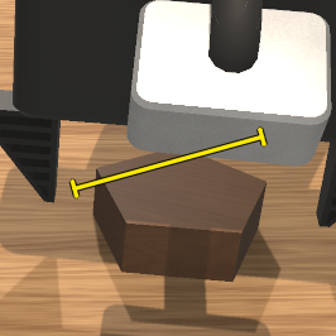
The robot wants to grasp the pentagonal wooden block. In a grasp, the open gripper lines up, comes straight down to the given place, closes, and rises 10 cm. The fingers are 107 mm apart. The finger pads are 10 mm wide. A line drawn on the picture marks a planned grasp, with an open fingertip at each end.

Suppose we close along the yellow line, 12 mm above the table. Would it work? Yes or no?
No
